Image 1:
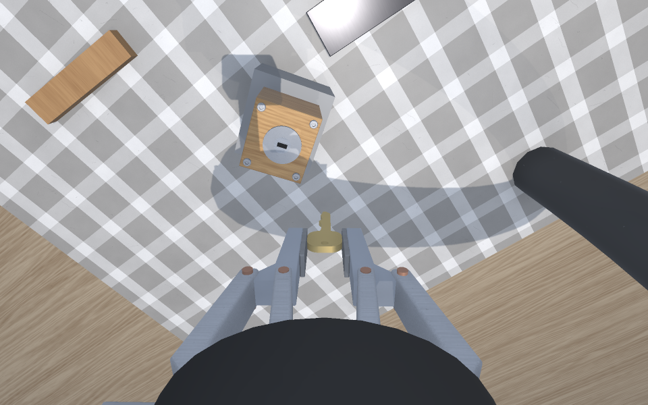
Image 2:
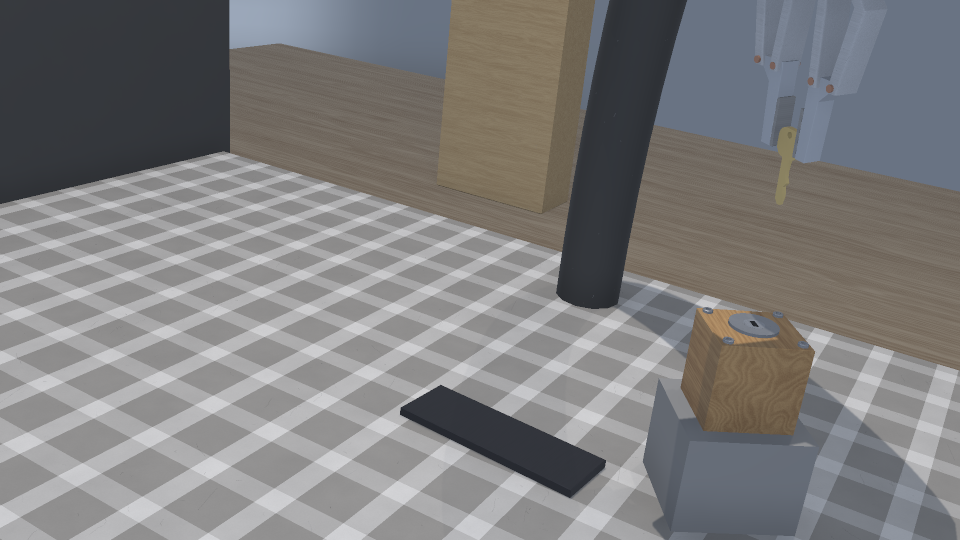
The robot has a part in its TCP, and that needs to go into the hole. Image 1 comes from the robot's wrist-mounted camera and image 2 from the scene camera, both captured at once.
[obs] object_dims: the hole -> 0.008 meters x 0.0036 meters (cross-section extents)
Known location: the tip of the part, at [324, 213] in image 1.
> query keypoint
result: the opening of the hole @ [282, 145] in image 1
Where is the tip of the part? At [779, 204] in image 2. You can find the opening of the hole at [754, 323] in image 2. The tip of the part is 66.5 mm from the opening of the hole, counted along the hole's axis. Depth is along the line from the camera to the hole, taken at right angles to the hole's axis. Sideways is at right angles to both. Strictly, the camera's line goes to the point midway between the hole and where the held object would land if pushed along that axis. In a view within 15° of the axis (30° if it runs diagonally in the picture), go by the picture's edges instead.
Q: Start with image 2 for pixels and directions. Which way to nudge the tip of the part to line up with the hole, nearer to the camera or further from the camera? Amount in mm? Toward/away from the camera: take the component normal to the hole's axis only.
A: nearer, 40 mm
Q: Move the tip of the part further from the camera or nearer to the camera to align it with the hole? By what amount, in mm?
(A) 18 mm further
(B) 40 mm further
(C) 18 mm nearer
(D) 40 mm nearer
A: D
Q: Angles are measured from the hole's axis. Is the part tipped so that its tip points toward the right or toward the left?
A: Its tip points toward the right.
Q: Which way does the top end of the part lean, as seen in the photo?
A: Left
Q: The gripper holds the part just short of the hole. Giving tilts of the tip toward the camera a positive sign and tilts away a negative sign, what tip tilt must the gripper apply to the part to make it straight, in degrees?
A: +7°
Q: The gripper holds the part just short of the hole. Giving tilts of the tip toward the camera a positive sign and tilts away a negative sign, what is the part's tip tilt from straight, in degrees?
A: -7°
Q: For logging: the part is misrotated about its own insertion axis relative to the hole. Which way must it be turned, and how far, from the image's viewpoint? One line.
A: clockwise 19 degrees
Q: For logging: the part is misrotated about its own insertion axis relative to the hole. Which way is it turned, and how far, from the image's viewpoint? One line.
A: counterclockwise 19 degrees
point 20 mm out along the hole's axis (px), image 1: [280, 153]
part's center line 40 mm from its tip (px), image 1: [324, 241]
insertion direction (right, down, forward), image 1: [-0.04, -0.45, 0.89]
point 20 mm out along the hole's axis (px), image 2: [761, 294]
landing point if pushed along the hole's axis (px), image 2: [757, 300]
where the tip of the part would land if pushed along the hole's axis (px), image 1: [319, 175]
